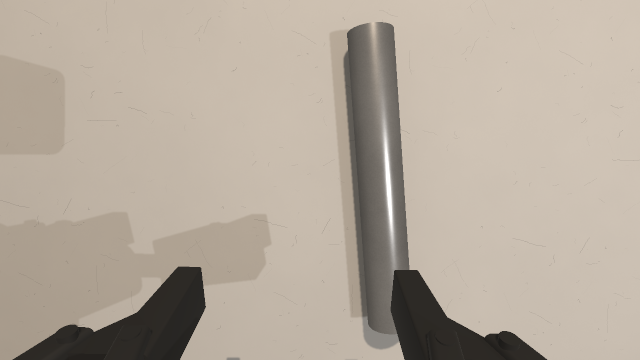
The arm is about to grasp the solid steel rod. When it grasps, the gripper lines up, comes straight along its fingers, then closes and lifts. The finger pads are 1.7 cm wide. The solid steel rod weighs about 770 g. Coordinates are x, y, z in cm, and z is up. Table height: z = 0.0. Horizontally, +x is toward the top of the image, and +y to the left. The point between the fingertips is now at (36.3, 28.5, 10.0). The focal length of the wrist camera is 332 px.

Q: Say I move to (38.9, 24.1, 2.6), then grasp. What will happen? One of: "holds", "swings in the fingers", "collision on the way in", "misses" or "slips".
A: slips

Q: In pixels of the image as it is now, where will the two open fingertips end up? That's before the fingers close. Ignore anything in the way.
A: (328, 191) and (443, 192)
